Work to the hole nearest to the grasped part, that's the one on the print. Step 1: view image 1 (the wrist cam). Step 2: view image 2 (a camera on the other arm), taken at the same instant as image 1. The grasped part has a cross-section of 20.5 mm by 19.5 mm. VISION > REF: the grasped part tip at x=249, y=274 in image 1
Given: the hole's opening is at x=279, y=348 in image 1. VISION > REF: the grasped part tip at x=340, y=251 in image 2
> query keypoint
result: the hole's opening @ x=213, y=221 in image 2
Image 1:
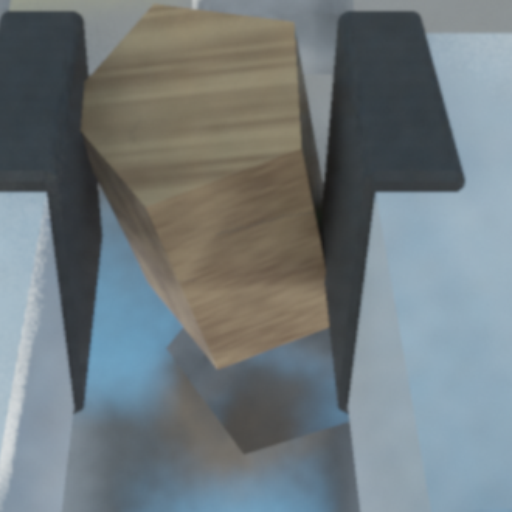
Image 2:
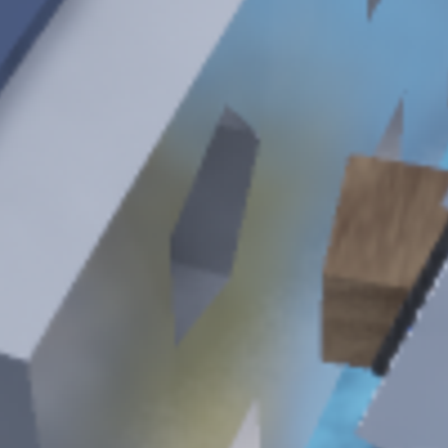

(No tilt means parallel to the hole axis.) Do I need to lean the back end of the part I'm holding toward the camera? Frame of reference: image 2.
Yes.

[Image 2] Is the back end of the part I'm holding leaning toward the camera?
No.

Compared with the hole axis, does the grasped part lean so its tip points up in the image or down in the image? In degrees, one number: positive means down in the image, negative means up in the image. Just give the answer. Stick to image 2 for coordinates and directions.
6

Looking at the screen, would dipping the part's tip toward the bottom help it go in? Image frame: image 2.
No

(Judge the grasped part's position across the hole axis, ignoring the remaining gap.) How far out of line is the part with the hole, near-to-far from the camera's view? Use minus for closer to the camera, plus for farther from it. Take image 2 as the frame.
+4 mm

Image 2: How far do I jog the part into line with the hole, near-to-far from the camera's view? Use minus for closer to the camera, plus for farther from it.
-4 mm

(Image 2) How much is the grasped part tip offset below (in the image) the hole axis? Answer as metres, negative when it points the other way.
0.000
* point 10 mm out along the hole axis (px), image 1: x=280, y=308
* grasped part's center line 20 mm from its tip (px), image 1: x=215, y=172
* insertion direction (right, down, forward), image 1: [0.04, 0.57, 0.82]
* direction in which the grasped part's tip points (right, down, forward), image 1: [0.18, 0.56, 0.81]
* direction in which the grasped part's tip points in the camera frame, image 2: [-0.98, -0.18, 0.13]
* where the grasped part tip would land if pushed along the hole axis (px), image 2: x=226, y=220
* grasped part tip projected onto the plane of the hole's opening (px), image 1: x=250, y=322

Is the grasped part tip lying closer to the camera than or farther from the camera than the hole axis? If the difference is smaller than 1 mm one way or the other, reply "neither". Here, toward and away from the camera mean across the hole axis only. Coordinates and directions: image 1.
farther

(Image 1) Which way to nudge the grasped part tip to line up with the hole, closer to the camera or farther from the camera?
closer
